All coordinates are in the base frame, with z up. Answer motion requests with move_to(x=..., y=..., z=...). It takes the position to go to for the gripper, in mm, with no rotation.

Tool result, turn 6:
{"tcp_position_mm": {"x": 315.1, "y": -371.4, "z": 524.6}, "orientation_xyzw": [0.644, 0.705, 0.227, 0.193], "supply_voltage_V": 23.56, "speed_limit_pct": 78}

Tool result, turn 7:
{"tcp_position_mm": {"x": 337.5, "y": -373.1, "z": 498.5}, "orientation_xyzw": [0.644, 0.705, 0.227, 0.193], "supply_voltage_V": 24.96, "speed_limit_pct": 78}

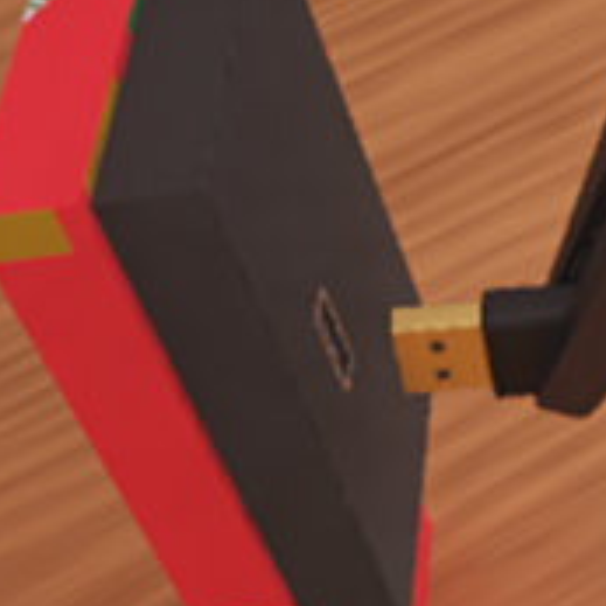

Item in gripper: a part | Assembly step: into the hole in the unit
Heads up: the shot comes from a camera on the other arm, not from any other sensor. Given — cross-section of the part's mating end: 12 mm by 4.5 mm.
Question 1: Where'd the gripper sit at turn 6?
{"x": 315.1, "y": -371.4, "z": 524.6}
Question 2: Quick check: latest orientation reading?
[0.644, 0.705, 0.227, 0.193]
